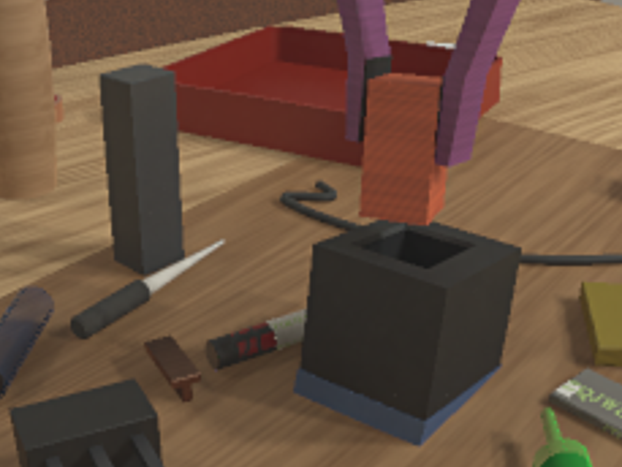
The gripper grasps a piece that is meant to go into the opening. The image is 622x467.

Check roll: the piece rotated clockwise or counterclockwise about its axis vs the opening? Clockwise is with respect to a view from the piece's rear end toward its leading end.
counterclockwise
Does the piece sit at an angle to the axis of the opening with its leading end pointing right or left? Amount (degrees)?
2° right
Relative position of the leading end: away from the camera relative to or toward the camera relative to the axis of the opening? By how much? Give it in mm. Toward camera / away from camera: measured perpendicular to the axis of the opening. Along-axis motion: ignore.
Unclear from this view: probably between 14.0 mm toward and 2.0 mm toward. A closer look or another angle would help.
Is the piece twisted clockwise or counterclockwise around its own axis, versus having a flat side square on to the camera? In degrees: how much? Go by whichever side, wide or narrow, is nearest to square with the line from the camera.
12° clockwise
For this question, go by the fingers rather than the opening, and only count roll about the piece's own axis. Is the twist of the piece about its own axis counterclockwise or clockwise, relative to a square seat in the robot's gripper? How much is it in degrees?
19° counterclockwise
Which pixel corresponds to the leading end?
[402, 211]
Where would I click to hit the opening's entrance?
[415, 244]
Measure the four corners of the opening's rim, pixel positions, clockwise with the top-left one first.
[355, 244], [405, 224], [471, 244], [425, 266]
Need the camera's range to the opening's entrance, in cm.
29.4 cm
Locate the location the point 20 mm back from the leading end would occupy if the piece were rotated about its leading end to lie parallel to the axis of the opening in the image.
[410, 148]
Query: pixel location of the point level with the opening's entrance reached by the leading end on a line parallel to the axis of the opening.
[398, 246]
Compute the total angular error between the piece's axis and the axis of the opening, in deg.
4
